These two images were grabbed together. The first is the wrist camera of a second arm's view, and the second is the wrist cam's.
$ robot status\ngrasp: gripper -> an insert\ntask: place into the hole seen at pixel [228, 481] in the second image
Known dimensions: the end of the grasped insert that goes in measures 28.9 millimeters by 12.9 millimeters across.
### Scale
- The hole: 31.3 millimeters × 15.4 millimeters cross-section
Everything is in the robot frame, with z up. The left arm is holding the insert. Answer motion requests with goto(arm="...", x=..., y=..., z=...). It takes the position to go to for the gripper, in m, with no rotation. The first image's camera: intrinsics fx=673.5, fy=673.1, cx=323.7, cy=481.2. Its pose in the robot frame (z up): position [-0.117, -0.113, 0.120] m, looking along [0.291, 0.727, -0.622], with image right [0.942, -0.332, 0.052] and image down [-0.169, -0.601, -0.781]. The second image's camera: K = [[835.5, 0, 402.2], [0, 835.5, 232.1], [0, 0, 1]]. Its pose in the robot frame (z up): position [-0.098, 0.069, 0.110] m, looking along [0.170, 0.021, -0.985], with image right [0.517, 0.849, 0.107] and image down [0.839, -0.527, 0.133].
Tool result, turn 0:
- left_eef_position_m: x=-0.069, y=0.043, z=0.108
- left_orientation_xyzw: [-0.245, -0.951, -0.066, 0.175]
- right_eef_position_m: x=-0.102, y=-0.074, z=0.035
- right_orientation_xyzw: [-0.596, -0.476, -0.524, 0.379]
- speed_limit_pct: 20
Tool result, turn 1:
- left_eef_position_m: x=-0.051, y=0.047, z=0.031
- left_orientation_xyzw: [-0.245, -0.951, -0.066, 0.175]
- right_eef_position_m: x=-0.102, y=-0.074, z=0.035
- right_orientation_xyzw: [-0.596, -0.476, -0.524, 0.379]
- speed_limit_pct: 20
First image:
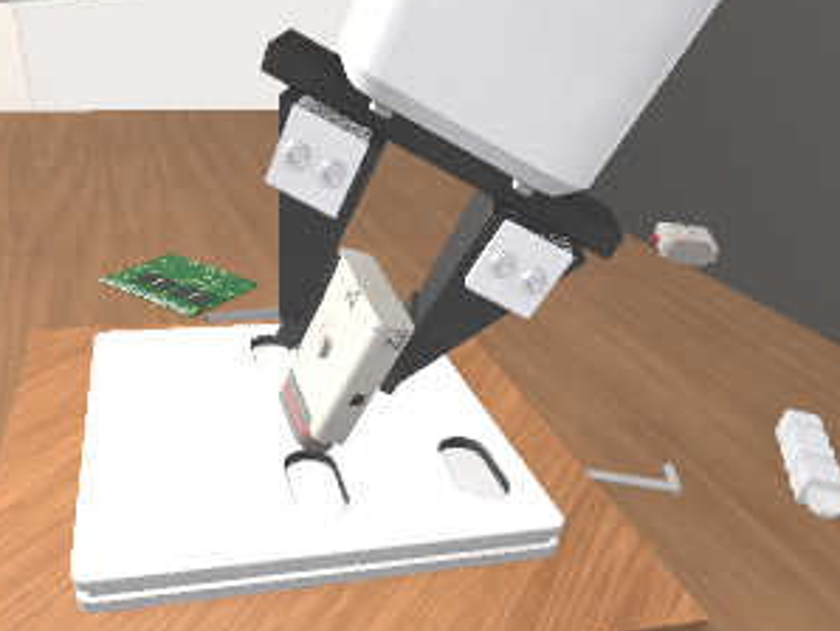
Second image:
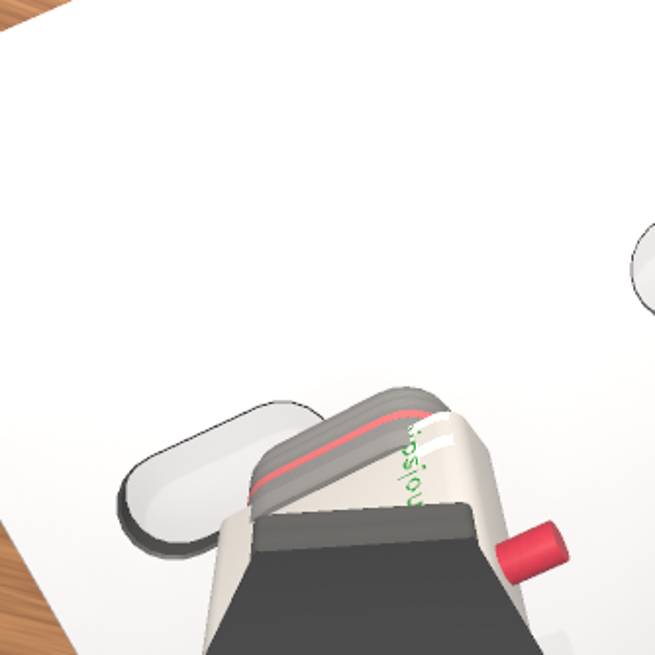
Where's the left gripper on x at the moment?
-0.051 m
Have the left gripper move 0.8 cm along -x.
goto(arm="left", x=-0.059, y=0.047, z=0.031)
